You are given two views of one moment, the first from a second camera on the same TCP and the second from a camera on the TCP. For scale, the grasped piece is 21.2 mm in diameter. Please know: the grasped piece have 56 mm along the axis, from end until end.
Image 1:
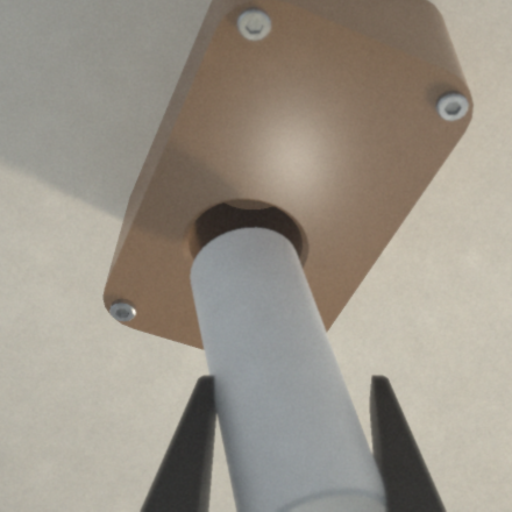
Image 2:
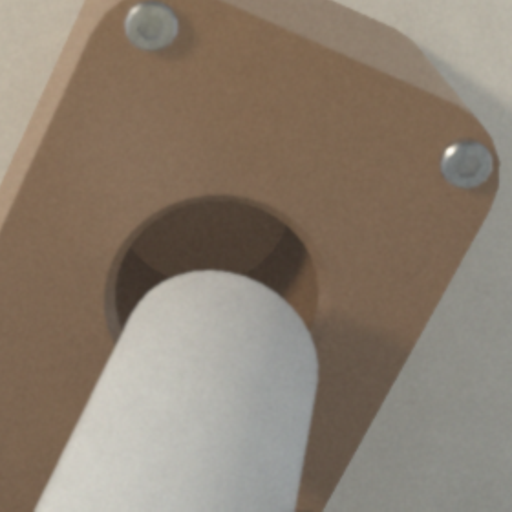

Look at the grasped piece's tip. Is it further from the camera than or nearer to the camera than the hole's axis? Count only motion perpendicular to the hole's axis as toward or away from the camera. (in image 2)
Further
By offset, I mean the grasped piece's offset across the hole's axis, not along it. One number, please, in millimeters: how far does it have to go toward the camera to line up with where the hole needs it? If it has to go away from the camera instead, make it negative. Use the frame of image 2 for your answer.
+2 mm
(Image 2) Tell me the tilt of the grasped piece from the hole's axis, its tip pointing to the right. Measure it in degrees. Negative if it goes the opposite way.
13.7
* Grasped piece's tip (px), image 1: (244, 270)
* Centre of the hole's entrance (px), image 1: (245, 248)
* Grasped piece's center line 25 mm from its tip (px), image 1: (272, 368)
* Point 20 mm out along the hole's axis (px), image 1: (239, 320)
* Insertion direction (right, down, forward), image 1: [0.00, -0.59, 0.81]
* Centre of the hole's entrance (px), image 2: (217, 301)
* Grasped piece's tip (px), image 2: (218, 361)
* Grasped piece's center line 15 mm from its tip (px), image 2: (192, 442)
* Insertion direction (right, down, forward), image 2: [0.00, -0.23, 0.97]
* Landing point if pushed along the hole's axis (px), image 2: (213, 319)
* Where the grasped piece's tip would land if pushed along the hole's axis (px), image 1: (247, 240)
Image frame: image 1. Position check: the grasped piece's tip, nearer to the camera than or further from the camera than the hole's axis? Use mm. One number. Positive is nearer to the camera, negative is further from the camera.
2
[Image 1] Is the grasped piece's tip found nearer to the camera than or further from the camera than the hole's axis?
Nearer
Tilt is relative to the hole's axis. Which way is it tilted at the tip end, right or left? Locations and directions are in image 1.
left
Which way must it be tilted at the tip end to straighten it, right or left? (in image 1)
right
